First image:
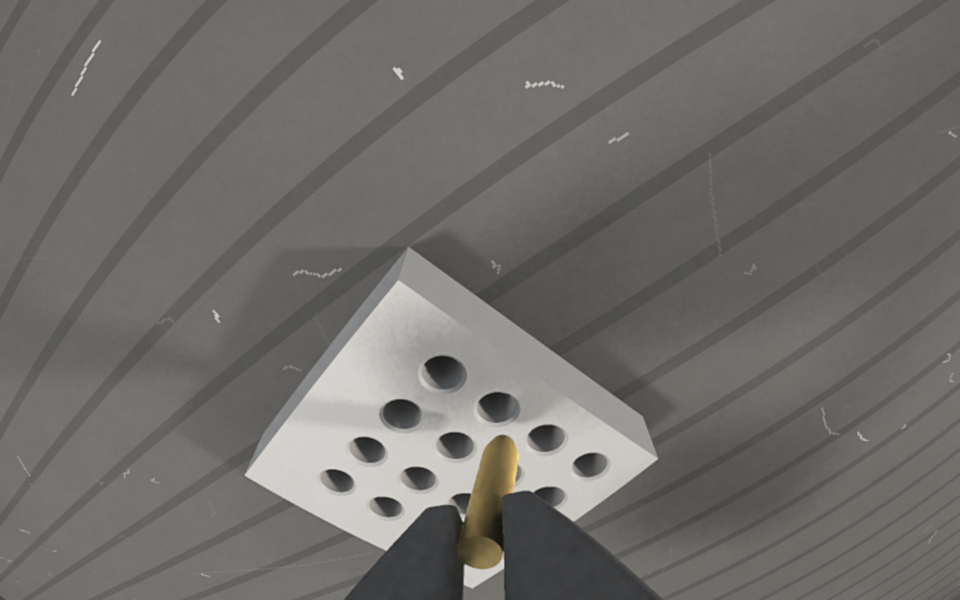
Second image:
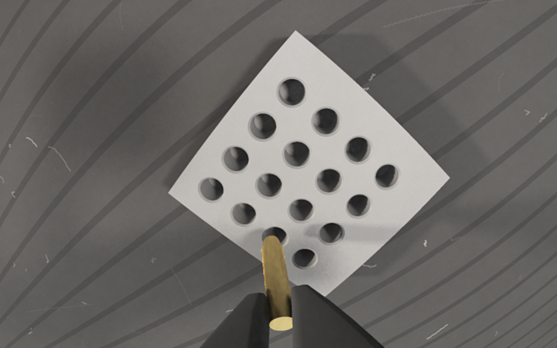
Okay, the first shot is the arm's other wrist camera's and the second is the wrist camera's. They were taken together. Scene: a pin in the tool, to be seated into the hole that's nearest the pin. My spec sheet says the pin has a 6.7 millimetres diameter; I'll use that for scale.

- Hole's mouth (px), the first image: [496, 409]
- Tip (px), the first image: [502, 444]
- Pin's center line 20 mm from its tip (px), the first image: [489, 507]
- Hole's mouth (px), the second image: [275, 237]
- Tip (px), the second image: [271, 240]
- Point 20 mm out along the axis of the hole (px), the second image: [272, 272]
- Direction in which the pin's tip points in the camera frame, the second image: [-0.12, -0.51, 0.85]
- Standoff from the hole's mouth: 7.0 mm
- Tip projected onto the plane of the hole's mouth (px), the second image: [272, 230]
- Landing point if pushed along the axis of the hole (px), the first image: [501, 421]
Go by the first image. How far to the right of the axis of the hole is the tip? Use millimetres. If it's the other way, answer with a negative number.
0.9
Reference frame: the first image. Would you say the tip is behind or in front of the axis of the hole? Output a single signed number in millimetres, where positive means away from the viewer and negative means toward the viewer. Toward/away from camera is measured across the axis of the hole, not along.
3.1
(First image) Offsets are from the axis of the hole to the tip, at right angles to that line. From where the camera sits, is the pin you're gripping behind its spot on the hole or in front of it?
Behind
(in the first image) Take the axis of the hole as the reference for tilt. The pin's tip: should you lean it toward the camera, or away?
toward
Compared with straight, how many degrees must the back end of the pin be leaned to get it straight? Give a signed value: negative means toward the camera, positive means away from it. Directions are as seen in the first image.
+13°
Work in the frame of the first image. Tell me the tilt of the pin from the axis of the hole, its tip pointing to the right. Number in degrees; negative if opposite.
8
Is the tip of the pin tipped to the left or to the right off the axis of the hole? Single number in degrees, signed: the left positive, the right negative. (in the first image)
-8
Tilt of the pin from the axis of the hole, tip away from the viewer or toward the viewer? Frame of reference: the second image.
Toward
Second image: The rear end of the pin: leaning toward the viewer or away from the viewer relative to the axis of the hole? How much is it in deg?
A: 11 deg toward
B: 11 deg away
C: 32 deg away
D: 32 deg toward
B
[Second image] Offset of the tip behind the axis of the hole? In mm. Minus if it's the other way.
-2.9
